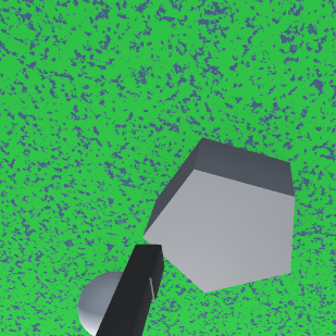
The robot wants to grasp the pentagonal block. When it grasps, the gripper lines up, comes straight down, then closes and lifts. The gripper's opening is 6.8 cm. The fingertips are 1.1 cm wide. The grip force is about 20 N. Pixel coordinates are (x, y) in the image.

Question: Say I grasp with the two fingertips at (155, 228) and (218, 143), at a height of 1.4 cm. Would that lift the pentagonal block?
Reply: Yes.
